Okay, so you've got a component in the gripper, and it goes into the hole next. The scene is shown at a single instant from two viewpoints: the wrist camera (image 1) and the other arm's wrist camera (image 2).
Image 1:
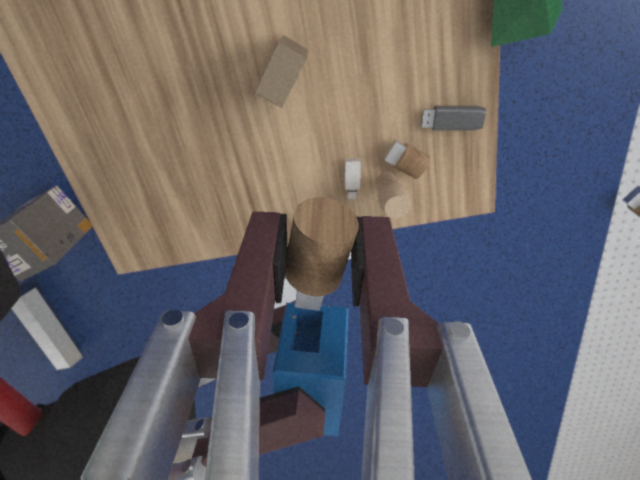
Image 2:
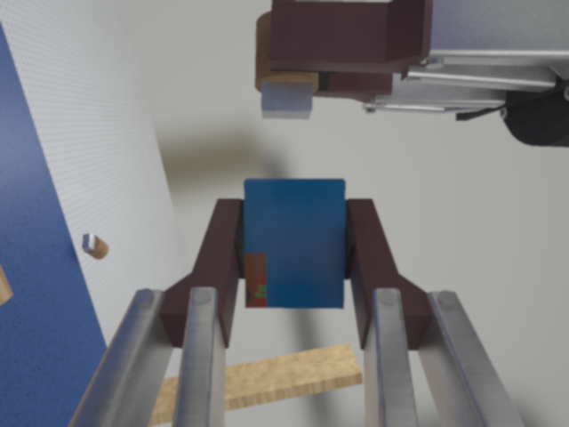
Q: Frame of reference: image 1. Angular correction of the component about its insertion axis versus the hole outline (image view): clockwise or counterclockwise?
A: clockwise
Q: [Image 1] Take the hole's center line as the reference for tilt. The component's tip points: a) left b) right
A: a
